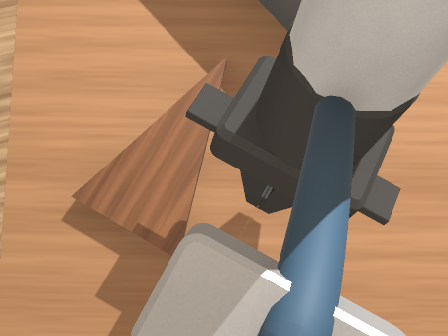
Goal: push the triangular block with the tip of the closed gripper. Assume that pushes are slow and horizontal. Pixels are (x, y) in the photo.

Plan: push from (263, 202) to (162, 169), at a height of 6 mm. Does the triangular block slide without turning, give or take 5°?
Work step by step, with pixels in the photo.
In the photo, it goes mostly left.
The center of mass is at (160, 170).
The push's line passes through the center of mass.
Pushing left, through the center of mass, slides it with almost no turn.
Answer: Yes.
